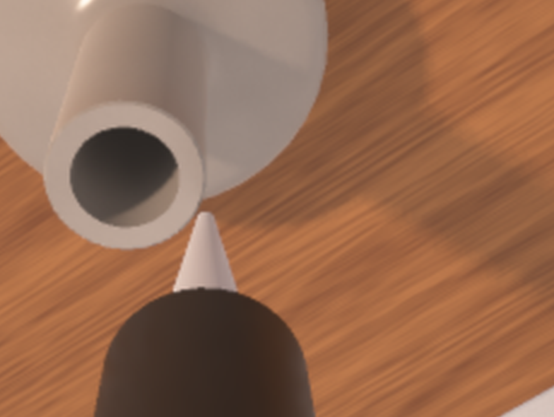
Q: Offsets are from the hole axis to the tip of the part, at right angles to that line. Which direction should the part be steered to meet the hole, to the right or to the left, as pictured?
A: It should be steered to the left.
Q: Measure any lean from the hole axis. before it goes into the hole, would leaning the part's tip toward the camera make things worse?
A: no
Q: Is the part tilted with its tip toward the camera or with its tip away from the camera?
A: It's tilted 7° with its tip away from the camera.
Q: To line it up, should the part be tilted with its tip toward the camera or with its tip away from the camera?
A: Tilt it 7° with its tip toward the camera.
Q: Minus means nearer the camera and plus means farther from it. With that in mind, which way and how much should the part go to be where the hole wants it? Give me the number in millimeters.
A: -4 mm
